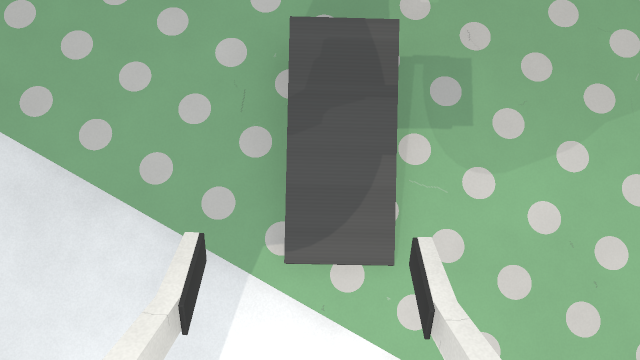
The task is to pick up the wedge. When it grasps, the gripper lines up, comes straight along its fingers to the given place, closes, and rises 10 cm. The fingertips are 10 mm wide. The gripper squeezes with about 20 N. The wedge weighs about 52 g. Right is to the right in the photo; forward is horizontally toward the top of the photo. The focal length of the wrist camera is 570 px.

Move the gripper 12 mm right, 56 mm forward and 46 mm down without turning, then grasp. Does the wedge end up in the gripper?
Yes.

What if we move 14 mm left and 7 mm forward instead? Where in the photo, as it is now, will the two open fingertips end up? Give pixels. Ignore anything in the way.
(160, 222) and (364, 226)

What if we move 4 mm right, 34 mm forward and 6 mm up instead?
(222, 130) and (424, 134)
